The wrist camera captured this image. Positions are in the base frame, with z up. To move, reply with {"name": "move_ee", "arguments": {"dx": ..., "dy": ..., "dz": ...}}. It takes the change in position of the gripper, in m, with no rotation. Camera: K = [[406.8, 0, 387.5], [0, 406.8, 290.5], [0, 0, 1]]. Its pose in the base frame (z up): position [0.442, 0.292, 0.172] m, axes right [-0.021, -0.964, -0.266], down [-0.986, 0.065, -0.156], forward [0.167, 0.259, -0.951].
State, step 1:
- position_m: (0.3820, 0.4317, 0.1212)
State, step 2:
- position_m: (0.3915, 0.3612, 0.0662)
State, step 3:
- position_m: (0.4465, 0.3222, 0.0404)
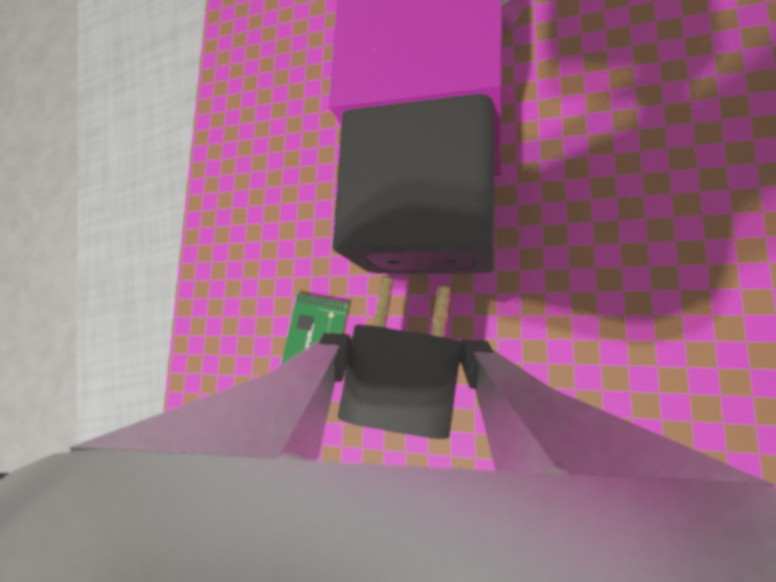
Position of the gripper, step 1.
(0.3820, 0.4317, 0.1212)
